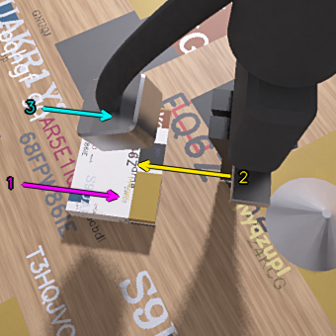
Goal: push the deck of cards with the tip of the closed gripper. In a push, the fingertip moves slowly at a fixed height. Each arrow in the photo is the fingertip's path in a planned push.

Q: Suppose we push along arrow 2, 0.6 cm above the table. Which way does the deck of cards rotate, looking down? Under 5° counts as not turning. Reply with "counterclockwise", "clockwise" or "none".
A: none
